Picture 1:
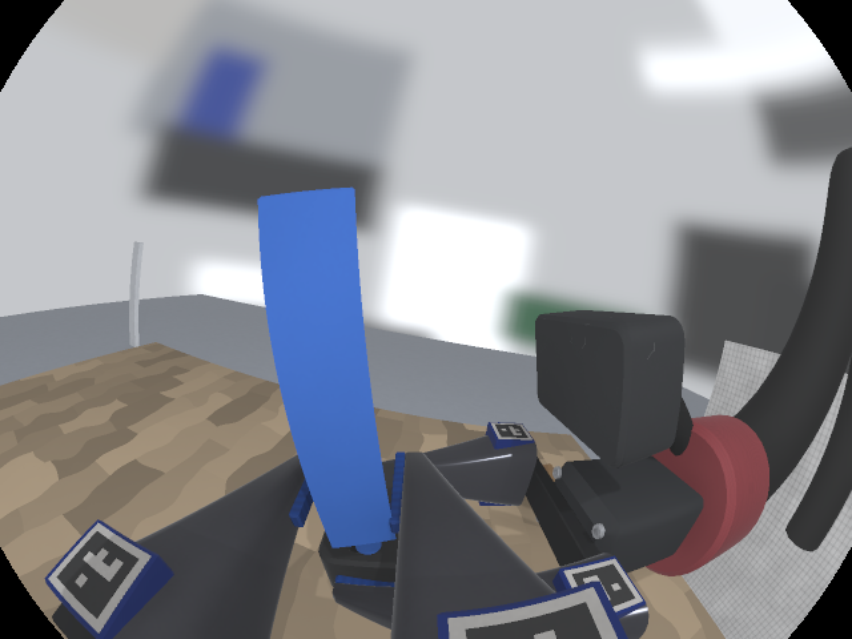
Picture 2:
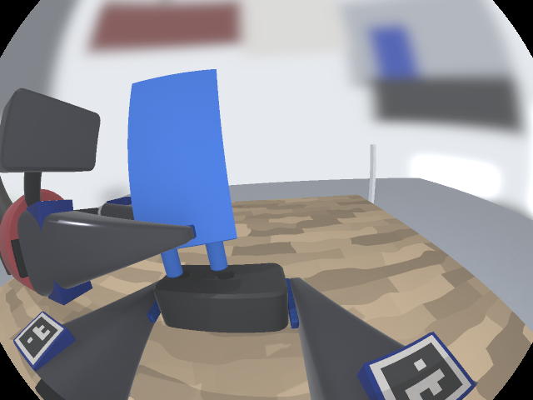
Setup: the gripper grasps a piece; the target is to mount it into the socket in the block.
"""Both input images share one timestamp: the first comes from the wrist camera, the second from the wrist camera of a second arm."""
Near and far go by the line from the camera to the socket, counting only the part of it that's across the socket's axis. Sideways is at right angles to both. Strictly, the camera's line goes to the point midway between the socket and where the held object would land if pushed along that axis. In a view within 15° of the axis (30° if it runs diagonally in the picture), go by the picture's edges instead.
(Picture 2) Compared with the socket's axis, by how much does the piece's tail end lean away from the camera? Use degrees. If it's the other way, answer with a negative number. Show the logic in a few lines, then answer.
Tip at [197, 272]
50 mm back along its center line: [175, 141]
If it were straight, that would be at [184, 138]
The difference has a component of 2.1 px farther from the camera
At about 0.73 px/mm, that's 2.1 / 0.73 = 2.9 mm
Its tail end leans asin(2.9 / 50) = 3° that way, so its tip points closer to the camera
Answer: 3
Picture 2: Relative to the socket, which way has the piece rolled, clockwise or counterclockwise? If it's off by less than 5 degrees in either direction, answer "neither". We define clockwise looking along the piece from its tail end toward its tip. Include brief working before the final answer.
Across its tip, its midline runs from [167, 276] to [227, 266]
Matched to the socket, that would run from [170, 273] to [227, 269]
So it's rolled about 14° counterclockwise
Answer: counterclockwise
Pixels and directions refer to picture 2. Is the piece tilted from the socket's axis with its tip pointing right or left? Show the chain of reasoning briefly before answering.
Tip at [197, 272]
50 mm back along its center line: [175, 141]
If it were straight, that would be at [184, 138]
The difference has a component of 8.9 px left
At about 2.62 px/mm, that's 8.9 / 2.62 = 3.4 mm
Its tail end leans asin(3.4 / 50) = 4° that way, so its tip points right
Answer: right
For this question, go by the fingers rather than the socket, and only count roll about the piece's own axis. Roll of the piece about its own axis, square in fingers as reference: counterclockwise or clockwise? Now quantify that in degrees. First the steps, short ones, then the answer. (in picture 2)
Across its tip, its midline runs from [167, 276] to [227, 266]
Square in the fingers, that would run from [170, 273] to [227, 269]
So it's rolled about 14° counterclockwise
Answer: counterclockwise, 14 degrees
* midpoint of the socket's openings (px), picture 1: [364, 519]
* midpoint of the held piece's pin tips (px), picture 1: [364, 521]
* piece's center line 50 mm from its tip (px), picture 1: [328, 349]
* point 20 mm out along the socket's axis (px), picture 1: [354, 464]
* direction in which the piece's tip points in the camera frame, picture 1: [0.05, 0.98, 0.21]
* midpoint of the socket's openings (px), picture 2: [202, 274]
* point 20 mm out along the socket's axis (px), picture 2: [195, 224]
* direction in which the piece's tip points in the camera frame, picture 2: [0.15, 0.99, 0.04]
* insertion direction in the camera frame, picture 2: [0.07, 1.00, 0.07]
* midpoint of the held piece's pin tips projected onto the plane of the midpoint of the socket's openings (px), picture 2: [197, 275]
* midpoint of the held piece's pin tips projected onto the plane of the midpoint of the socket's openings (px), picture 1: [365, 524]
